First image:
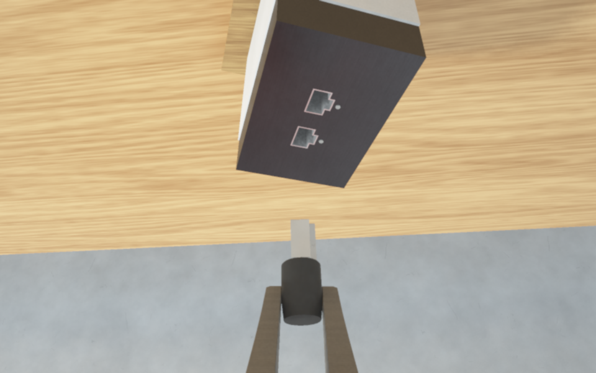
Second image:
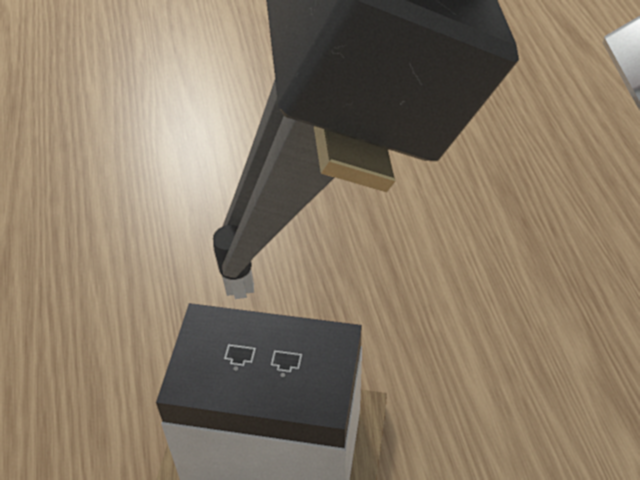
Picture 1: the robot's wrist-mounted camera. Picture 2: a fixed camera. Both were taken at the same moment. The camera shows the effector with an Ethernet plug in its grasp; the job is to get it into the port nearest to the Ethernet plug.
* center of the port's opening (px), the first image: [302, 137]
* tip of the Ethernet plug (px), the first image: [299, 226]
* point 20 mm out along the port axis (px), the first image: [302, 174]
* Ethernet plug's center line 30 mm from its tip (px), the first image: [302, 306]
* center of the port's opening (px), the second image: [240, 353]
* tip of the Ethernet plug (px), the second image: [240, 288]
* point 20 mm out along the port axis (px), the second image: [235, 328]
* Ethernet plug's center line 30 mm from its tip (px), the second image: [230, 244]
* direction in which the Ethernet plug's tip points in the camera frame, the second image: [0.06, 0.62, 0.78]
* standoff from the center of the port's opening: 47.4 mm
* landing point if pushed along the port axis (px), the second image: [249, 350]
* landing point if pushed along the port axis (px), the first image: [300, 130]

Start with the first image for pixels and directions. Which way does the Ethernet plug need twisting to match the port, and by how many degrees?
Clockwise, 16°

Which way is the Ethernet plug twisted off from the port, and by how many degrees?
Counterclockwise, 16°

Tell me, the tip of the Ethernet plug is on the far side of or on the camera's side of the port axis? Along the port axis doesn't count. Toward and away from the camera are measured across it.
camera's side

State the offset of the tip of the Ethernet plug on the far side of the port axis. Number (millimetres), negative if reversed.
-4.5

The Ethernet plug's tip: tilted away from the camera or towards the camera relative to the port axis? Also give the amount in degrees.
towards, 3°

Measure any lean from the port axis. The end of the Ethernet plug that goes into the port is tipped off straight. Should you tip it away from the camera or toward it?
away

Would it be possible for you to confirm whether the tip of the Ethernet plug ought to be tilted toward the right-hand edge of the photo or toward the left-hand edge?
It ought to be tilted toward the right-hand edge.

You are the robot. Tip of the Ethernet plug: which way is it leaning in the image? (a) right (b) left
b

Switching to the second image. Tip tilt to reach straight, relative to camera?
2° toward the camera.
